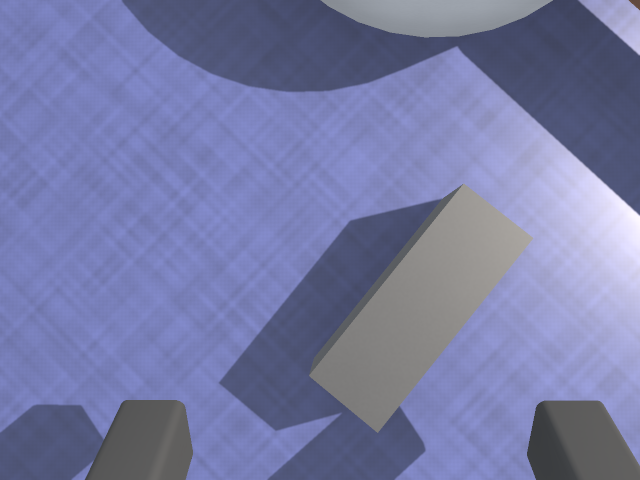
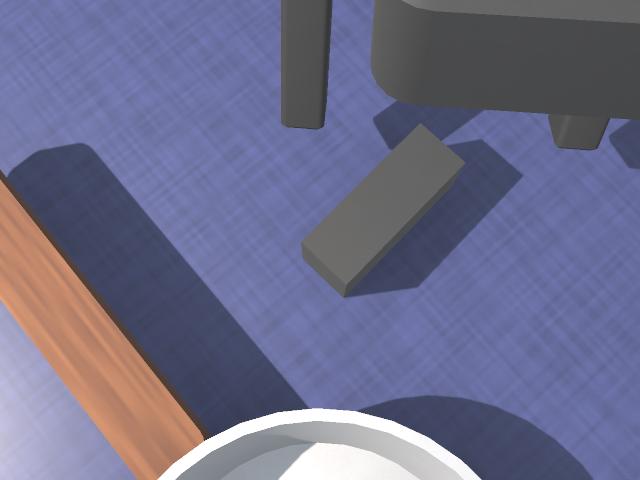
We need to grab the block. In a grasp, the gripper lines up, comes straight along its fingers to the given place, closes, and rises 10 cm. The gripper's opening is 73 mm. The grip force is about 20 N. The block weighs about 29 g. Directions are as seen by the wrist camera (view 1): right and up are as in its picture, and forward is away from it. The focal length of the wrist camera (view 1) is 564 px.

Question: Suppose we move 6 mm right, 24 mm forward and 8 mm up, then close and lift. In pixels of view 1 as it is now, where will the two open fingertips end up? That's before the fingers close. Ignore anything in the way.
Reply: (234, 363) and (515, 363)

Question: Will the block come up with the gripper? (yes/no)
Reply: yes

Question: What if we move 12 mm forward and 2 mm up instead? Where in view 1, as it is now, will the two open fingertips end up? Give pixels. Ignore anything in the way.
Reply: (202, 400) and (509, 401)

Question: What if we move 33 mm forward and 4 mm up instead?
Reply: (218, 369) and (484, 369)

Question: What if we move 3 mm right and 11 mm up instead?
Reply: (205, 376) and (542, 376)
